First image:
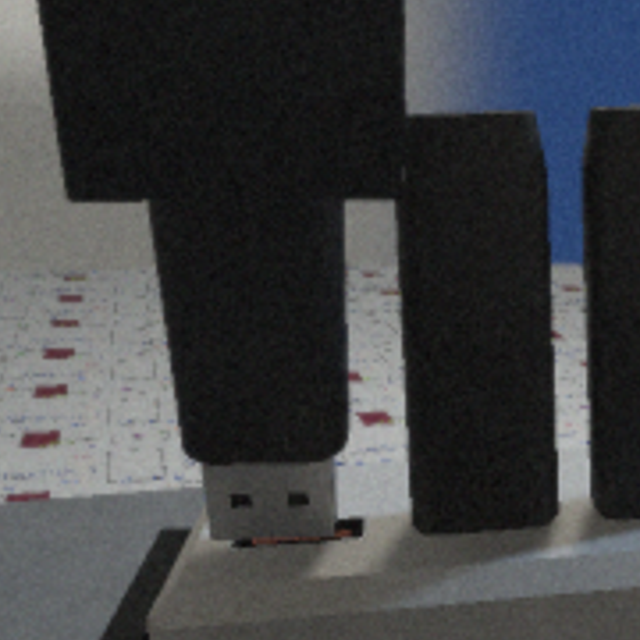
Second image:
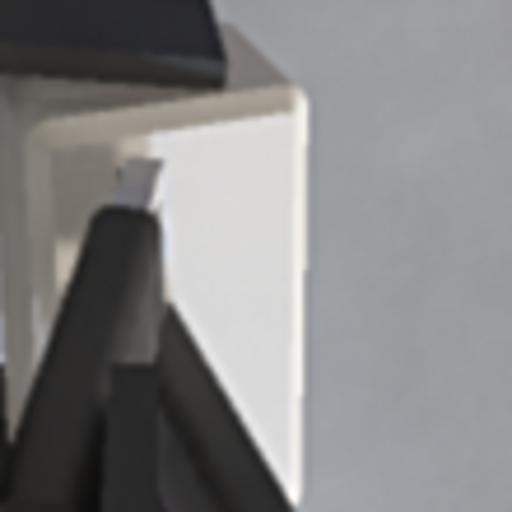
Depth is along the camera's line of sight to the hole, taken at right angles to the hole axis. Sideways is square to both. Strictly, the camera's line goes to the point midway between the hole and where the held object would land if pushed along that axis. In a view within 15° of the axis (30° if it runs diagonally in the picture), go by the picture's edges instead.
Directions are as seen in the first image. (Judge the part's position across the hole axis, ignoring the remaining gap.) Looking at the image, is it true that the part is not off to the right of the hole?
Yes
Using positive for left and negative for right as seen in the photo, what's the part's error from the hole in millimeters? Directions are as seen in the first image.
+2.3 mm
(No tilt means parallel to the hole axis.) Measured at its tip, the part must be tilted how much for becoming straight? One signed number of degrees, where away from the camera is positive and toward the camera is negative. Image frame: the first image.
-27°
